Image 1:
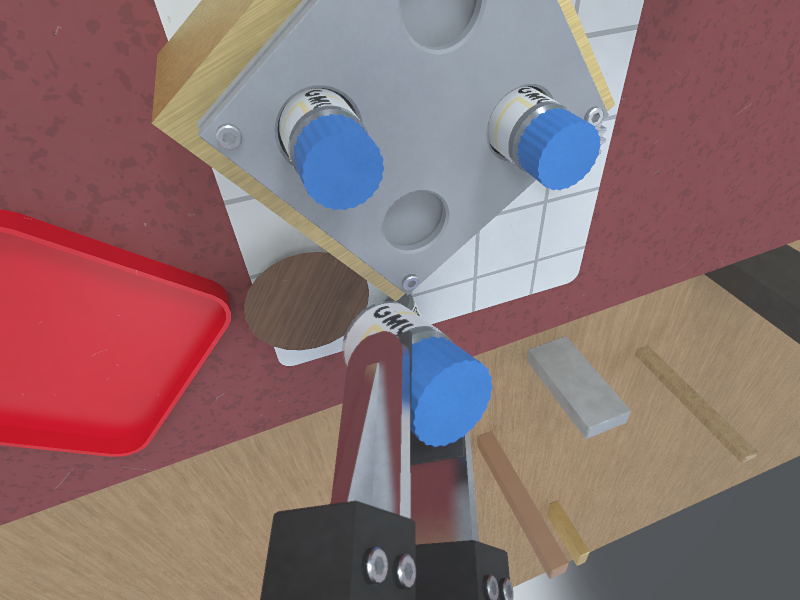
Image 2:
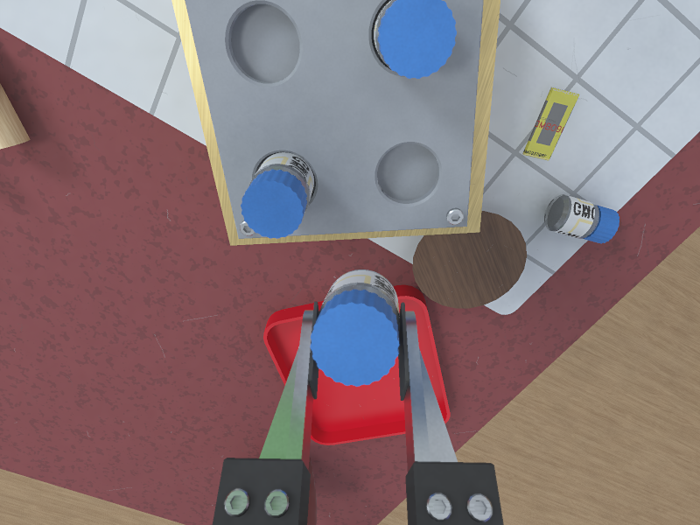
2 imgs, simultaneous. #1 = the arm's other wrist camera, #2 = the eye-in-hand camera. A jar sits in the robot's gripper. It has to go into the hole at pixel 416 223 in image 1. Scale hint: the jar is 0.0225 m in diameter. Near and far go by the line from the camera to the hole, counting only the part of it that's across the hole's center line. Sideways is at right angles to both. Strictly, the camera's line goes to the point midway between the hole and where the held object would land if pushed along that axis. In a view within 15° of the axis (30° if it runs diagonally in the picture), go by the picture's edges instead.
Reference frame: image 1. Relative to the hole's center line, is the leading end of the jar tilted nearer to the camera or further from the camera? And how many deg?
Further, 8°
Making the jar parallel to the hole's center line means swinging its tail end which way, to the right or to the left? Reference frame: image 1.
Left
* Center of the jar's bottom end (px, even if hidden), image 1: [376, 336]
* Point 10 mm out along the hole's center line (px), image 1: [426, 237]
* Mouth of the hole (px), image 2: [408, 175]
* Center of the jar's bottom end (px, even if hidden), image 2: [362, 302]
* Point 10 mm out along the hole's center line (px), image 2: [410, 184]
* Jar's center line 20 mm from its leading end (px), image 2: [358, 323]
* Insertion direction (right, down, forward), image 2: [0.02, -0.50, 0.87]
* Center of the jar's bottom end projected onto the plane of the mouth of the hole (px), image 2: [362, 233]
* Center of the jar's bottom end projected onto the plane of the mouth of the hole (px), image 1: [332, 240]
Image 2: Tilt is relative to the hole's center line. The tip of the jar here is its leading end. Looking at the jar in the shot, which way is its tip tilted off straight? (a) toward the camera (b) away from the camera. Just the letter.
b
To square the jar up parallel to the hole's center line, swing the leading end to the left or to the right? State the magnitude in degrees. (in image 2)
Left, 1°
